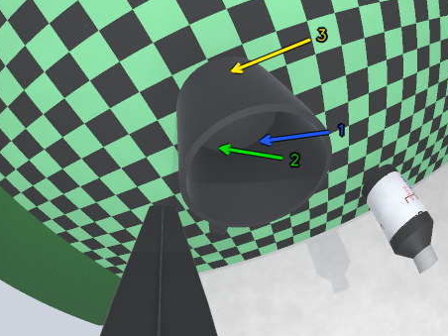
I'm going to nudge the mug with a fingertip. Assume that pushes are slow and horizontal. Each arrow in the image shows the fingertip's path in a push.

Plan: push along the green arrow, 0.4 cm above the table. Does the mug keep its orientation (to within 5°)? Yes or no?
No
